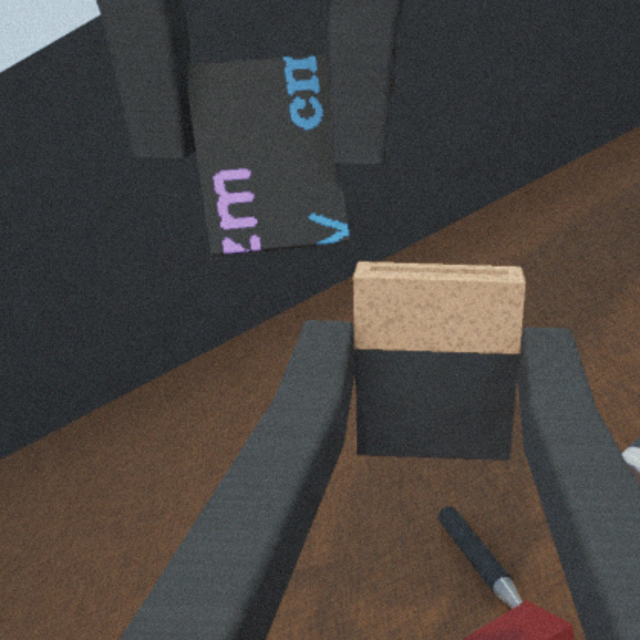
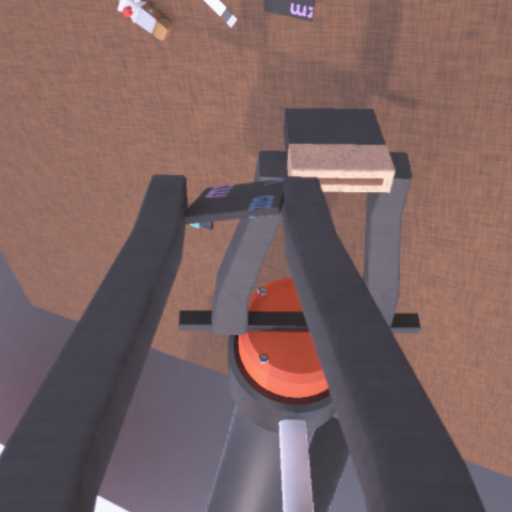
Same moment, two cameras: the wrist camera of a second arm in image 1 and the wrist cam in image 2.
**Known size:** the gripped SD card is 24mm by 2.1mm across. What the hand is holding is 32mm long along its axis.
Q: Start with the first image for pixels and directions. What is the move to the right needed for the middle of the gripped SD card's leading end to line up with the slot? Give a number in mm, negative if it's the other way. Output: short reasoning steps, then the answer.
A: Leading end at [281, 248], slot at [439, 270]
Gap along the axis ≈ 3.0 mm
Pushed straight in, it lands at [282, 265]
Its miss has a component of 157.2 px to the left
Scale that way ≈ 5.65 px/mm
Offset = 157.2 / 5.65 = 27.8 mm
So: 27.8
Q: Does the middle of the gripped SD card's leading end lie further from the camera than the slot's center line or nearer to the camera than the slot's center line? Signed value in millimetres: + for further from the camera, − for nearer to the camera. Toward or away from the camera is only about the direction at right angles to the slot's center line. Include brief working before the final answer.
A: The first image: leading end at [281, 248], slot at [439, 270]
The second image: leading end at [247, 186], slot at [341, 181]
Let g be the gap along the axis, d the offset away from the first image's camera, and s the offset to the right in the first image
s ≈ -27.8 mm
In the first image it looks 2.9 mm out along the axis: 0.95 g + 0.31 d + 0.03 s = 2.9
In the second image it looks -5.1 mm out along the axis: 0.6 g - 0.78 d + 0.17 s = -5.1
Solving: g = 3.0 mm, d = 2.8 mm
So: 2.8
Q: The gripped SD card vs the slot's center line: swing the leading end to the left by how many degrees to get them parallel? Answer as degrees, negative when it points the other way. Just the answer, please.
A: 6
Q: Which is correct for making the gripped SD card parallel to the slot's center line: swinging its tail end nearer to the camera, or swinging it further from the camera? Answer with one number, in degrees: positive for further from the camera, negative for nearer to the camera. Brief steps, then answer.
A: If it were straight, the gripped SD card would be seen about 74° from end-on
It's seen about 98° from end-on
Its tail end leans 98 - 74 = 24° further from the camera, so its leading end points nearer to the camera
So: -24
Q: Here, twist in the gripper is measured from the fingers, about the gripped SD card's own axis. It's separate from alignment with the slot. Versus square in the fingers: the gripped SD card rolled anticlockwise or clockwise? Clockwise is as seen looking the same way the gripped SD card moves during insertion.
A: Anticlockwise
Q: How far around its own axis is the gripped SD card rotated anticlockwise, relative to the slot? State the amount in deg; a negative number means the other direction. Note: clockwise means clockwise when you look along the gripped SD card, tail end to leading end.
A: 11
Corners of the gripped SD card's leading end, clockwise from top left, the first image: [211, 254], [349, 241], [348, 243], [212, 256]
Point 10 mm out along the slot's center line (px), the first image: [441, 214]
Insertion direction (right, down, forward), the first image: [-0.03, 0.87, 0.49]
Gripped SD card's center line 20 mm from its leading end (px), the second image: [236, 203]
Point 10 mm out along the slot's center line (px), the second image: [346, 202]
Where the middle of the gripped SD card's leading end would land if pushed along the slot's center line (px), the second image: [246, 180]
